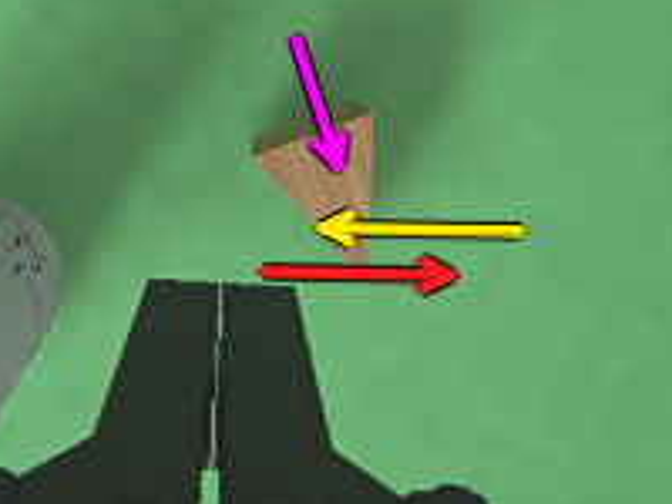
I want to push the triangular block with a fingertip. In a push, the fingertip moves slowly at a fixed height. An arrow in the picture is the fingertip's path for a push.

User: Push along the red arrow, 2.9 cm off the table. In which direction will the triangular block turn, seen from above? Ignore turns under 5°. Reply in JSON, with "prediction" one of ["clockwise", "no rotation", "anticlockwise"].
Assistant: {"prediction": "anticlockwise"}
